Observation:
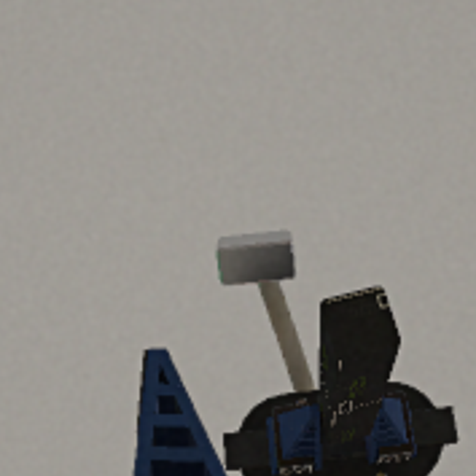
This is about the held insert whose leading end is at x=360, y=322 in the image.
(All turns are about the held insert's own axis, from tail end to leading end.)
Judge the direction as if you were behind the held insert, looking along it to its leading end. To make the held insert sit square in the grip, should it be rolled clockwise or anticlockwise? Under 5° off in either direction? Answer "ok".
anticlockwise
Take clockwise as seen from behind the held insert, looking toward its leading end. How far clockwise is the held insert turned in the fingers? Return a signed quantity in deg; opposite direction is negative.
7.8
